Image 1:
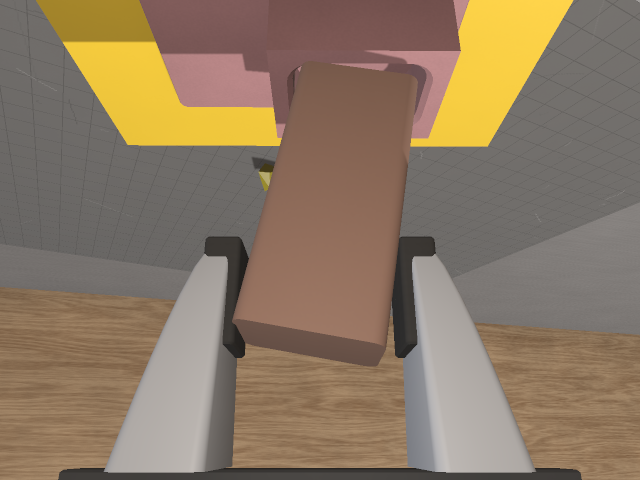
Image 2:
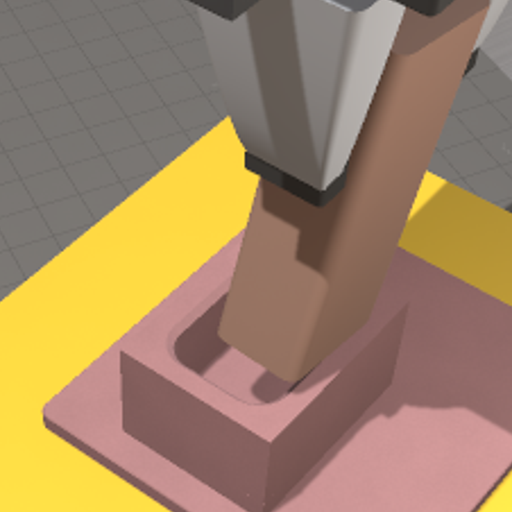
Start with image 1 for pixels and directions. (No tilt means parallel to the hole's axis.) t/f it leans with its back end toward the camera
true
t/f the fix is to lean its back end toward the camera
false
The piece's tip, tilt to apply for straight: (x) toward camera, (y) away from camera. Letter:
x
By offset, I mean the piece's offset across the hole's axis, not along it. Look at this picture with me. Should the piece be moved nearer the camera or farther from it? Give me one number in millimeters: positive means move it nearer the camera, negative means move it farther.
-6.8 mm
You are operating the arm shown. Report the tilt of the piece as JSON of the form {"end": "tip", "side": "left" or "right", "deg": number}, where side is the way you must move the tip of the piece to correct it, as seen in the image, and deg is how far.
{"end": "tip", "side": "left", "deg": 10}
